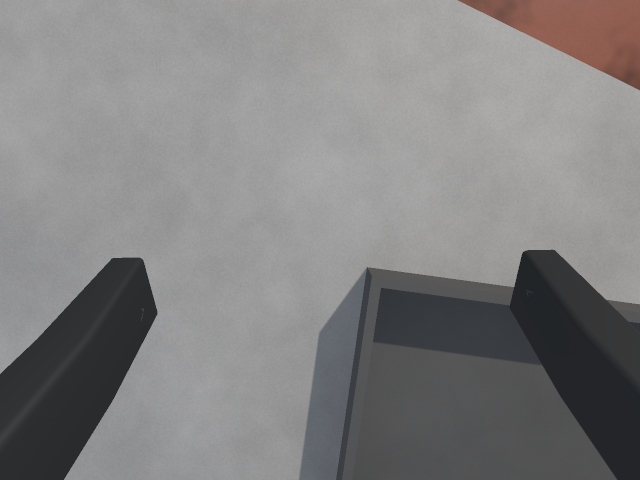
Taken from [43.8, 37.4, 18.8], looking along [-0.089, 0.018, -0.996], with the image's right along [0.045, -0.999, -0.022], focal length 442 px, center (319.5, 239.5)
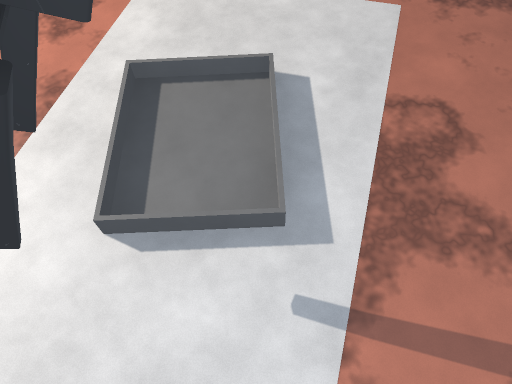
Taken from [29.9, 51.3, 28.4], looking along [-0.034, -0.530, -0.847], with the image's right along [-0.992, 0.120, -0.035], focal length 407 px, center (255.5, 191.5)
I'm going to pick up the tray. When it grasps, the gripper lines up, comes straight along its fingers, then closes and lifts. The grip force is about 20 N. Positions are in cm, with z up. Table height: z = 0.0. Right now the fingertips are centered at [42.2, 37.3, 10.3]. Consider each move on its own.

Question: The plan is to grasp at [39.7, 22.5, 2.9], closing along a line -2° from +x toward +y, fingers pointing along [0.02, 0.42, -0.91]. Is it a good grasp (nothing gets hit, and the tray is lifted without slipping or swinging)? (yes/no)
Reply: no

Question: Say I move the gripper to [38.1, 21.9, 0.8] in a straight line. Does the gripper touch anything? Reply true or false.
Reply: true

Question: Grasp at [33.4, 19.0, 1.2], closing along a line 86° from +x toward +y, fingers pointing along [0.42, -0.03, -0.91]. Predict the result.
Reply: It's held firmly, and lifts cleanly.

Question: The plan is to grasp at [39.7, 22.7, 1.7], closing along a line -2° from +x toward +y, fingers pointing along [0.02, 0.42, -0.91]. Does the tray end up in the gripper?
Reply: Yes

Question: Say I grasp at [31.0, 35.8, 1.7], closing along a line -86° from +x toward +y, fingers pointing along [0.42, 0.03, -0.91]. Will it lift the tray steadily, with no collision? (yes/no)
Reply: yes

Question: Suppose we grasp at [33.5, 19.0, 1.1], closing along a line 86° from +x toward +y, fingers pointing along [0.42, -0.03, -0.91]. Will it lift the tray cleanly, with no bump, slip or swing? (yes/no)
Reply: yes

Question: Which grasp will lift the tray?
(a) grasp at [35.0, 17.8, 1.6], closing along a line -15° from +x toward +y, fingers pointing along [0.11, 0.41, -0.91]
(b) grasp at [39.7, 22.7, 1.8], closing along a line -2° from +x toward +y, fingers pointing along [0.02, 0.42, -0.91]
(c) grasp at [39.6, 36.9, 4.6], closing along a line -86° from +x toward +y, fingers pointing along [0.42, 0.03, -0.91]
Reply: (b)

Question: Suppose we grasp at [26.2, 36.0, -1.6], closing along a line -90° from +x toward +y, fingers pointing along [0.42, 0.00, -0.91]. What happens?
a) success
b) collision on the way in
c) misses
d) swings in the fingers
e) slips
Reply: b

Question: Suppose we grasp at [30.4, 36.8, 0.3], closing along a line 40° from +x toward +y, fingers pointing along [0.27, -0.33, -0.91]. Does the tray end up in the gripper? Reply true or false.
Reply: false

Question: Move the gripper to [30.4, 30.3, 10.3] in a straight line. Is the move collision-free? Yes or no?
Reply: Yes

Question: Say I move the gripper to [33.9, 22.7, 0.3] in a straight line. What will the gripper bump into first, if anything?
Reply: The tray

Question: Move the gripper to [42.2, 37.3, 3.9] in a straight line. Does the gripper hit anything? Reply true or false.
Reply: false
